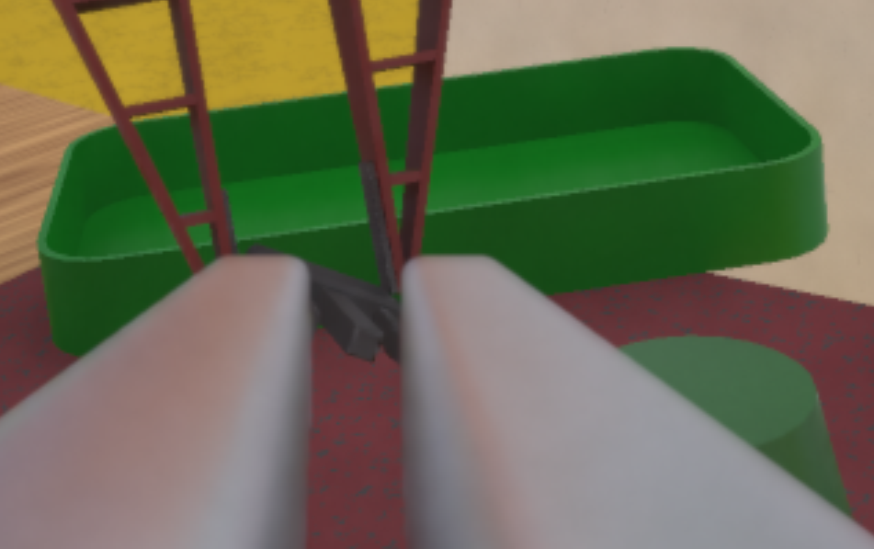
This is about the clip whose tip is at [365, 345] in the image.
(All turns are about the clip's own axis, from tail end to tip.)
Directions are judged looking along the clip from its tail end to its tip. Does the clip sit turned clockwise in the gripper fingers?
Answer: No
